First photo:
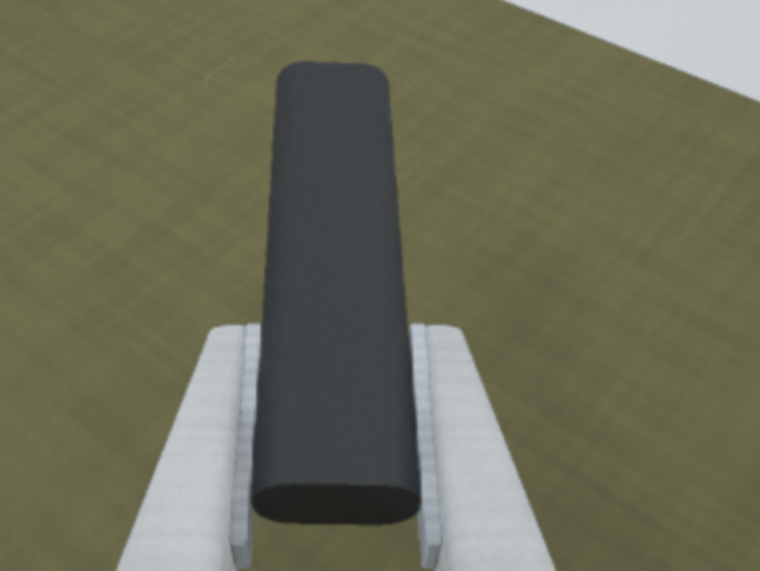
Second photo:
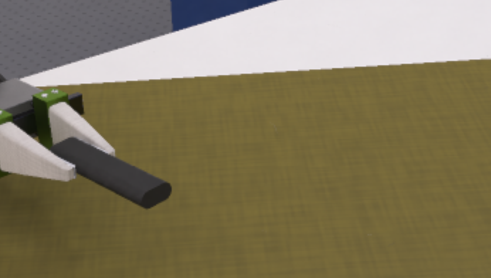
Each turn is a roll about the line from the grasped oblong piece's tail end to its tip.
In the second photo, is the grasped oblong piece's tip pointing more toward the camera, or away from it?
Toward

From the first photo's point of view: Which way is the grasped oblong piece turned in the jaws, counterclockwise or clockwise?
Clockwise
